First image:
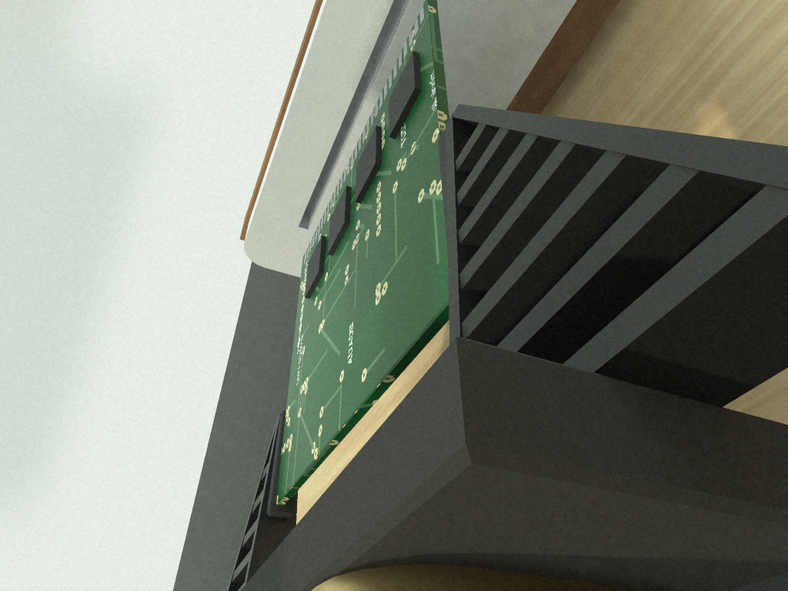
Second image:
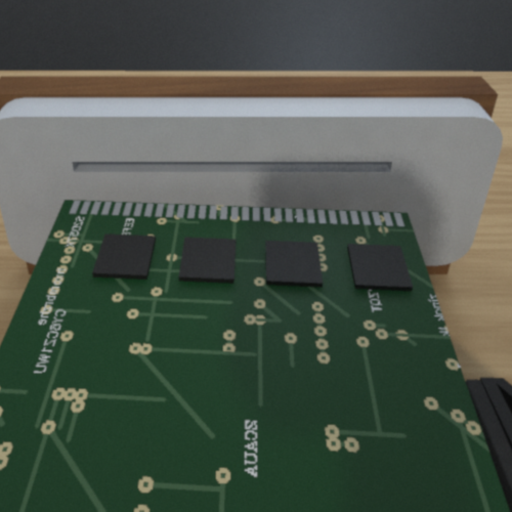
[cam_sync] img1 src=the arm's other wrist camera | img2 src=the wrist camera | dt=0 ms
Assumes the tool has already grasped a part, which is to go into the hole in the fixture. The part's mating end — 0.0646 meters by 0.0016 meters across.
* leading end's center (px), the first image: (356, 154)
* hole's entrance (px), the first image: (350, 117)
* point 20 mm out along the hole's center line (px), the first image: (345, 180)
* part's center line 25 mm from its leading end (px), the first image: (351, 255)
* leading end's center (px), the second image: (233, 208)
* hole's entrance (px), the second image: (232, 166)
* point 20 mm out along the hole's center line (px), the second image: (234, 232)
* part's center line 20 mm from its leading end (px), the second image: (229, 291)
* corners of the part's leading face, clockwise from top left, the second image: (70, 199), (401, 211), (399, 218), (71, 205)
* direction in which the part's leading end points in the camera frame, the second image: [0.06, -0.53, 0.85]
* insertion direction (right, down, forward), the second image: [0.00, -0.50, 0.87]
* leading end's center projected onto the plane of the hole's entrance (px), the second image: (232, 173)
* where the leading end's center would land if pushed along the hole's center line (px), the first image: (358, 120)

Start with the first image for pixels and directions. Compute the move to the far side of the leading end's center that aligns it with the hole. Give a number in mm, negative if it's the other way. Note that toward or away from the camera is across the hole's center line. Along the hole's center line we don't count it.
-0.5

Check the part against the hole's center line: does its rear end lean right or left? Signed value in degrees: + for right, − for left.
0.9

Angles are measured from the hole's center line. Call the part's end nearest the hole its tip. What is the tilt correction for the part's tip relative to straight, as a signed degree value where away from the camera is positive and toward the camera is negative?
+3.7°

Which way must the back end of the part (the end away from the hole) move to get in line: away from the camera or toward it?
Toward it
